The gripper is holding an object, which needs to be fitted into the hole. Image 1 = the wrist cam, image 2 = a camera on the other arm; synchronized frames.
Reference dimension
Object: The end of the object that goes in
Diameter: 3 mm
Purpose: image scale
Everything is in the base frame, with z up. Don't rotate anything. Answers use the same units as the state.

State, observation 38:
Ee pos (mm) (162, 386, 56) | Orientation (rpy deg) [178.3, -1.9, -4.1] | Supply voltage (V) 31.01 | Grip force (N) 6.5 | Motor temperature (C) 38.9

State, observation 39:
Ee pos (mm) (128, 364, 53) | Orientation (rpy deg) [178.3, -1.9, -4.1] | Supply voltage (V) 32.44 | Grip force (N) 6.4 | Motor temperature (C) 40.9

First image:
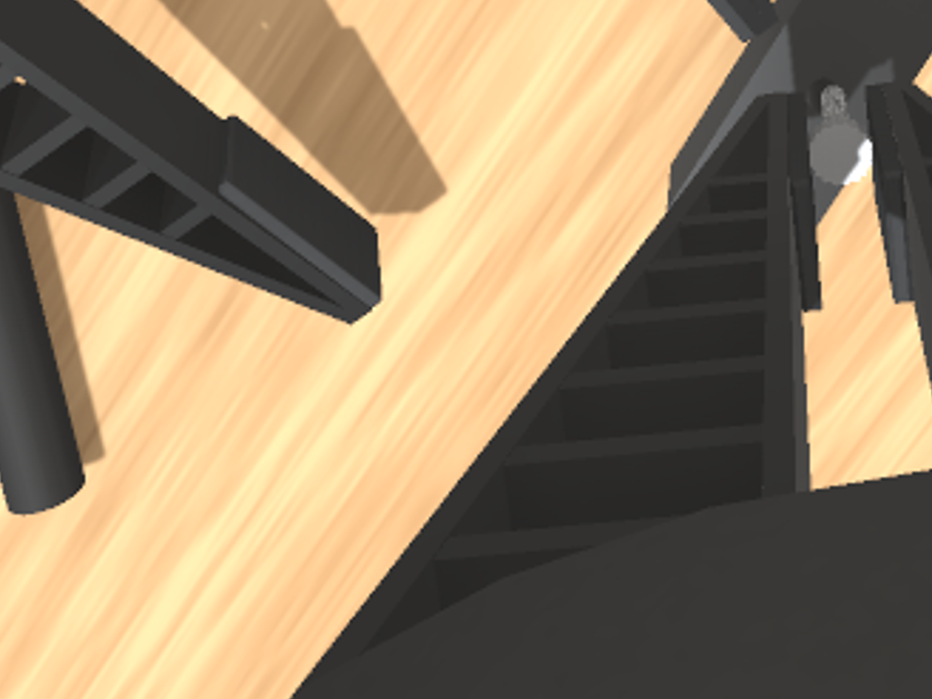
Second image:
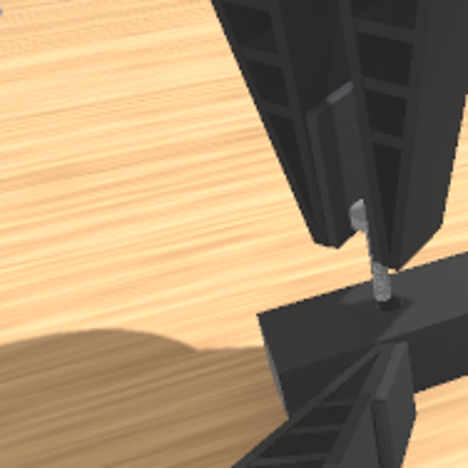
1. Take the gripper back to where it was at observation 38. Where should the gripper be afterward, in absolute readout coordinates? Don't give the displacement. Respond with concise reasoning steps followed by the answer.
Now at (128, 364, 53)
Move by (34, 22, 3)
x: 128 + 34 = 162
y: 364 + 22 = 386
z: 53 + 3 = 56
So: (162, 386, 56)
